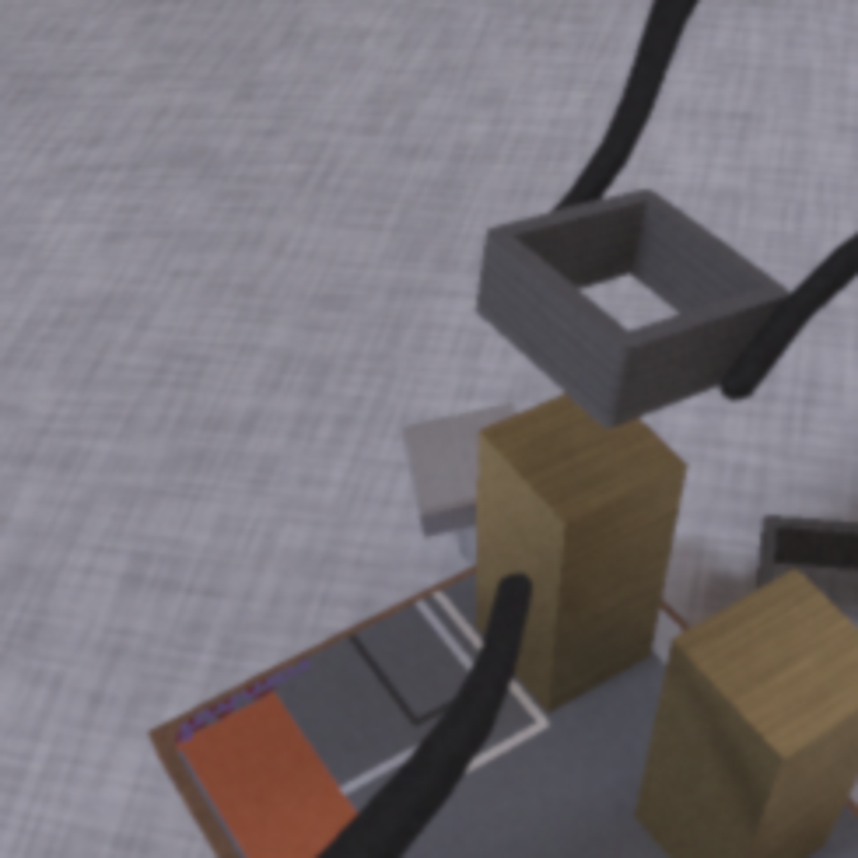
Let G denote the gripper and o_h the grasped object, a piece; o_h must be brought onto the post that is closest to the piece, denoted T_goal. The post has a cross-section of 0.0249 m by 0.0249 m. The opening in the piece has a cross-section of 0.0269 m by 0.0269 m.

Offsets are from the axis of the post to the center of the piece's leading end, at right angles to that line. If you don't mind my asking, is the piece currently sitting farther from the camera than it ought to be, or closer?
farther

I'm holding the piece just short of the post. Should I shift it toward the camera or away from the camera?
I should shift it toward the camera.

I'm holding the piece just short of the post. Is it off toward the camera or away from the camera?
It's off away from the camera.

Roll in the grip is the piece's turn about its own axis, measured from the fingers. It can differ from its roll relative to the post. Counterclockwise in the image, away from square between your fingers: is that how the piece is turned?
No

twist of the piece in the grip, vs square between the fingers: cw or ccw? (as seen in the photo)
cw

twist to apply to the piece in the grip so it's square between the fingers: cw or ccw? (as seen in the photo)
ccw

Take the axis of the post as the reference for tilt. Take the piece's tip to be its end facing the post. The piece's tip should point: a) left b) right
b

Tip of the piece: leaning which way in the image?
Left

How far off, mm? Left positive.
-4 mm

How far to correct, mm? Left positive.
4 mm

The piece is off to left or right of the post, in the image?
Right

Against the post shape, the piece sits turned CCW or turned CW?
CCW

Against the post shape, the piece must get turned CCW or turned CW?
CW

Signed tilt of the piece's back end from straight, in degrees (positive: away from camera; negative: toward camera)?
+4°
